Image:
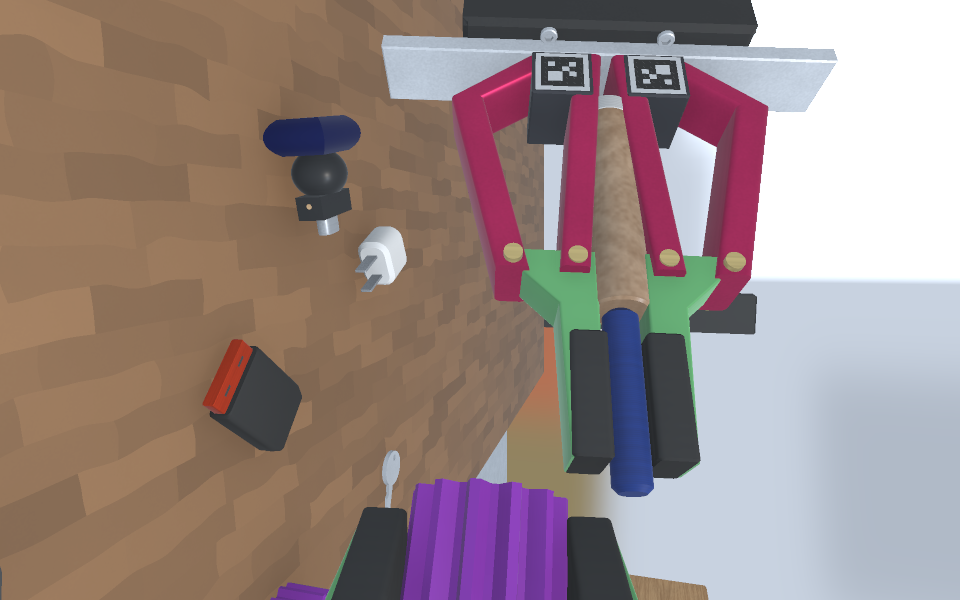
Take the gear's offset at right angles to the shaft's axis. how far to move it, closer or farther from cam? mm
farther, 5.3 mm
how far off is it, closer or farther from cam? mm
closer, 5.3 mm
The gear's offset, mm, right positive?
-27.9 mm
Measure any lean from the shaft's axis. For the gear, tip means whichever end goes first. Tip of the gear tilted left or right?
Right
